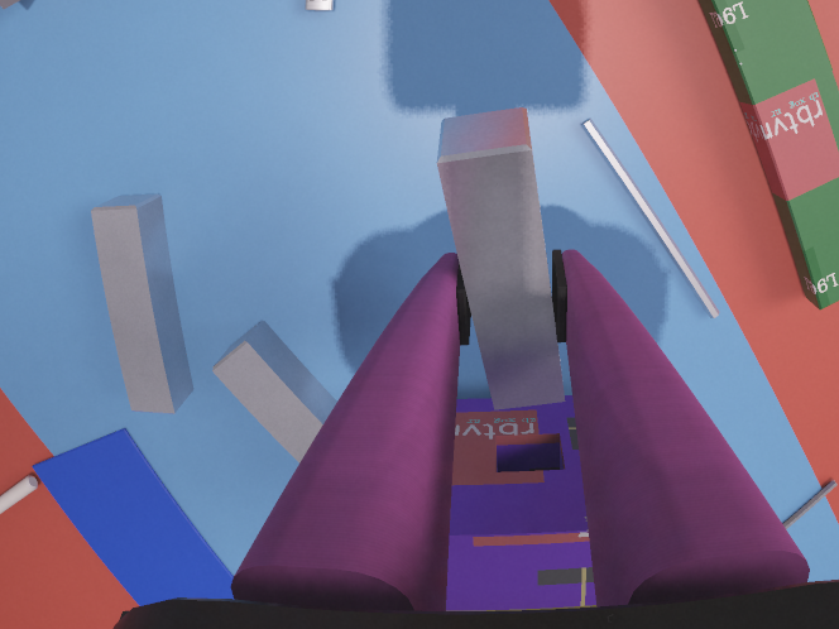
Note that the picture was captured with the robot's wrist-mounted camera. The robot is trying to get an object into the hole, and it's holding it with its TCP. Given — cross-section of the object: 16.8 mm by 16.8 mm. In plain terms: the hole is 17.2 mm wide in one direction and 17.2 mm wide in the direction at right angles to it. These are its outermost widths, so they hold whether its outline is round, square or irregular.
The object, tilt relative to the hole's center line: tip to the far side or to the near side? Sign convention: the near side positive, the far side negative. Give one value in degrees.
-21
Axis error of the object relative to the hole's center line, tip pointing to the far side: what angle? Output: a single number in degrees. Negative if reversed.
+21
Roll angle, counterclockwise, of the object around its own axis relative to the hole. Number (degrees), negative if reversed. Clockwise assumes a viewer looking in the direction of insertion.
-1
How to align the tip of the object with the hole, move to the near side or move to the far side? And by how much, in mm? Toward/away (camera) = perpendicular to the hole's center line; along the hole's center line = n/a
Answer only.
1.2 mm to the far side
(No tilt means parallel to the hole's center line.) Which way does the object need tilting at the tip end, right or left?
Left
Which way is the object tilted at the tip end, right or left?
Right
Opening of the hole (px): [529, 452]
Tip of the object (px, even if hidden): [528, 381]
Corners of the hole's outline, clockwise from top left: [495, 435], [559, 433], [565, 469], [496, 472]
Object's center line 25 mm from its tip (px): [514, 306]
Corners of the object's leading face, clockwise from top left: [496, 363], [556, 356], [561, 401], [498, 409]
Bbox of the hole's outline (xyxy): [495, 433, 565, 472]
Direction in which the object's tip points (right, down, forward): [0.12, 0.79, 0.61]
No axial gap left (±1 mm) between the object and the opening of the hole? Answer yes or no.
No
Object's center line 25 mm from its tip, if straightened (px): [526, 285]
